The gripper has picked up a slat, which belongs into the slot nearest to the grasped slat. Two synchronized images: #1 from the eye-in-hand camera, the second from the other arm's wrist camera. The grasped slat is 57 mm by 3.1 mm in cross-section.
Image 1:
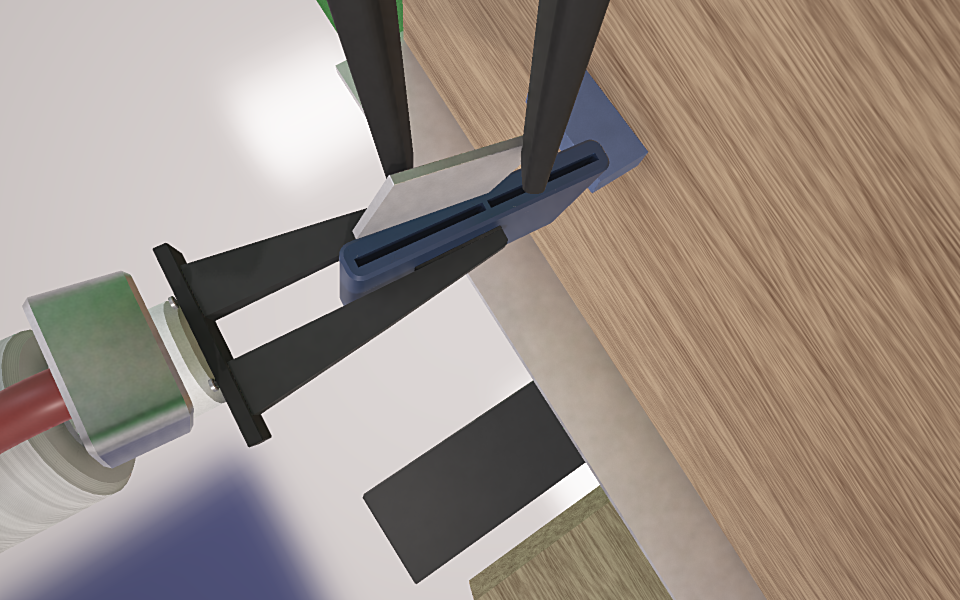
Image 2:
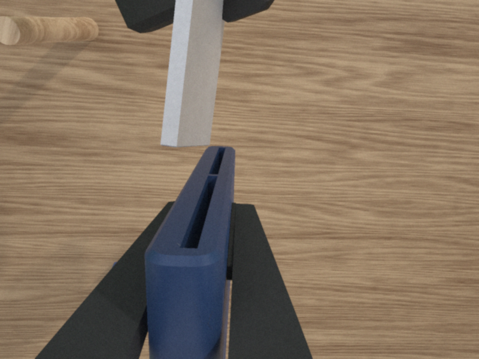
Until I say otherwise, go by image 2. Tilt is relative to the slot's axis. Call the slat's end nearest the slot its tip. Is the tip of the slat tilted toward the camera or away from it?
toward
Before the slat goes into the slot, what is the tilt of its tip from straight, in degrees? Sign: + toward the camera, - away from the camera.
+8°
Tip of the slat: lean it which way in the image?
Right
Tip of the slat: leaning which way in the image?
Left
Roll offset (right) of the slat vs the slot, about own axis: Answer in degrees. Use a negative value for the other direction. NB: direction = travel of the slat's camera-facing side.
-1
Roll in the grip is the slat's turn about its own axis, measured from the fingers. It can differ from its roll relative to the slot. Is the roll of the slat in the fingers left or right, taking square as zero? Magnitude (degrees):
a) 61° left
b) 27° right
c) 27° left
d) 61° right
b
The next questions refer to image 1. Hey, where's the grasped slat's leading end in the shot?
(424, 210)
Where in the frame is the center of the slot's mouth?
(423, 233)
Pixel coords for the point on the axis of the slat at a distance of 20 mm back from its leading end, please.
(444, 189)
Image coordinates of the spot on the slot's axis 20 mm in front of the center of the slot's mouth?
(431, 214)
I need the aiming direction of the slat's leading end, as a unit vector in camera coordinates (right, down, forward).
[-0.41, 0.21, 0.89]
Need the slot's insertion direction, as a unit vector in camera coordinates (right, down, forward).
[-0.24, 0.23, 0.94]
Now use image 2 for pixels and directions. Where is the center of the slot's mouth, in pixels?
(204, 201)
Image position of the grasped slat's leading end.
(192, 145)
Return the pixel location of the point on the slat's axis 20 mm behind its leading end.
(201, 71)
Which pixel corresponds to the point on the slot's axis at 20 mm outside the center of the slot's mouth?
(204, 131)
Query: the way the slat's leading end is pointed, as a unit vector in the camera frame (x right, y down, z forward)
[-0.13, 0.99, 0.11]
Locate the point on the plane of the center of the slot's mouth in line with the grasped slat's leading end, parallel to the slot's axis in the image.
(192, 201)
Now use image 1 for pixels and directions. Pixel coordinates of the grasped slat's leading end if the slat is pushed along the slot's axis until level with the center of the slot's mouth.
(418, 226)
